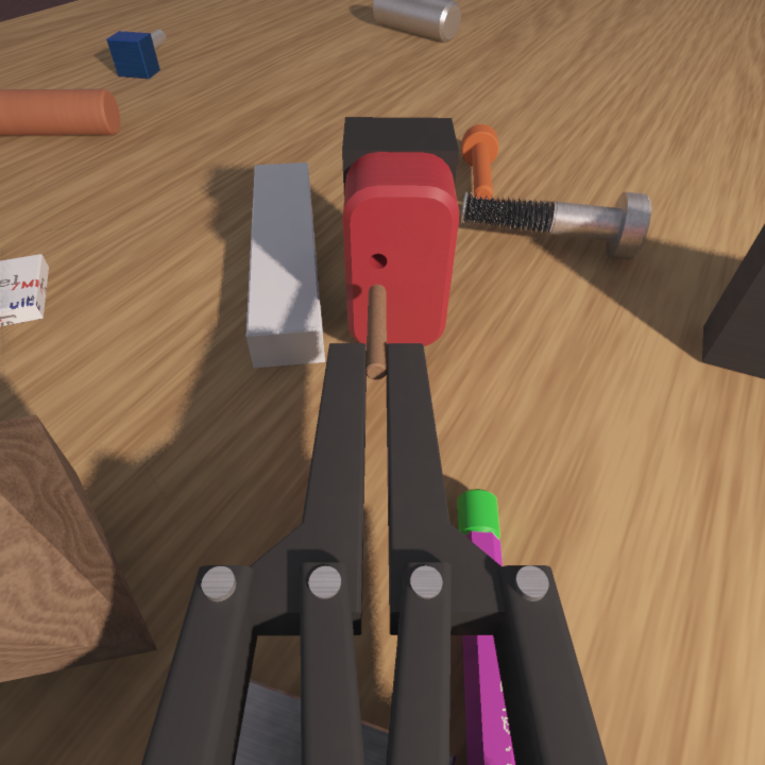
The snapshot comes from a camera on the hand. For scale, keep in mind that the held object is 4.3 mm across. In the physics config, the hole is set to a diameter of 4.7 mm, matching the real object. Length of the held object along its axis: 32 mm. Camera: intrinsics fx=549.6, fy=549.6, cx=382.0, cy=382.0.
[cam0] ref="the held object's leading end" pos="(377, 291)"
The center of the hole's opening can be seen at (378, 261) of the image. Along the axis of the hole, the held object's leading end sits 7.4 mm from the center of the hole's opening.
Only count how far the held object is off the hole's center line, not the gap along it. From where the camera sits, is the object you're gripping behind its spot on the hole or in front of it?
Behind
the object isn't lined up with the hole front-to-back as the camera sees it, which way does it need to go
forward, toward the camera
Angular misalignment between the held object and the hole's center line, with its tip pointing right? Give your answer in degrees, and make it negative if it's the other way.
0
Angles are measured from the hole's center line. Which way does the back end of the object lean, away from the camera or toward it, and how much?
Toward the camera, 8 degrees.
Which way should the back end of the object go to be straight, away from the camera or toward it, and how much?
Away from the camera, 8 degrees.
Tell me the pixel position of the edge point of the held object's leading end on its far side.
(377, 298)
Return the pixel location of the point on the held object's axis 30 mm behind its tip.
(376, 368)
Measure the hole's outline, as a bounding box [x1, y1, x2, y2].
[368, 253, 387, 269]
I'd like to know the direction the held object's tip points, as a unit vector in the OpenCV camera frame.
[0.00, -0.65, 0.76]
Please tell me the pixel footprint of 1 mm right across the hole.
4.0
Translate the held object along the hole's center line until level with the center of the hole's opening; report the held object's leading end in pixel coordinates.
(377, 273)
